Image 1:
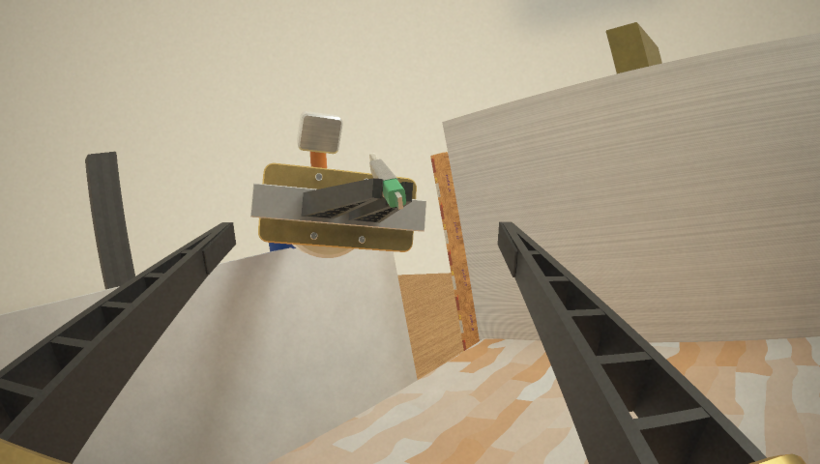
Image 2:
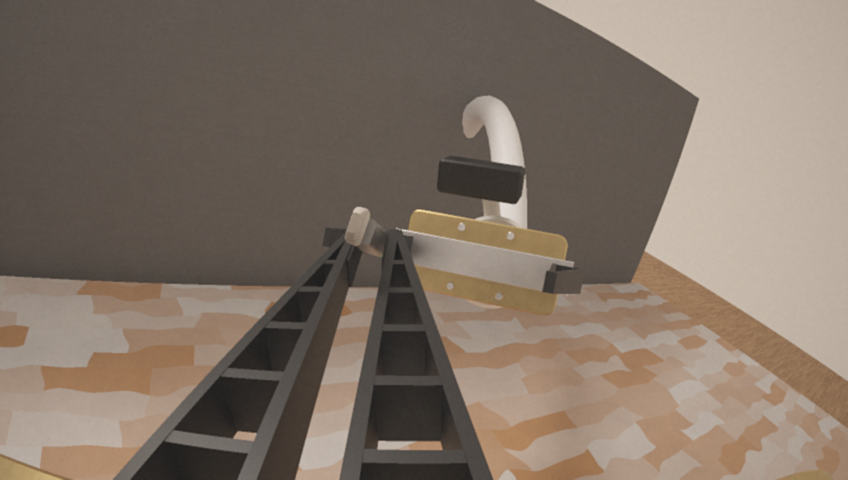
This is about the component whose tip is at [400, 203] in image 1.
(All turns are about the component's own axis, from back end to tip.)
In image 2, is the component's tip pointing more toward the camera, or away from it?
Away
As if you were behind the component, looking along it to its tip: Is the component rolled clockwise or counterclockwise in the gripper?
Clockwise
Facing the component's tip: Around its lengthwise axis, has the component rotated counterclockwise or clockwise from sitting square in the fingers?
Counterclockwise
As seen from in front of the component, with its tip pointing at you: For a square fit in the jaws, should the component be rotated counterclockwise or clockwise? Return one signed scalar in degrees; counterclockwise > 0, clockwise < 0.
-18
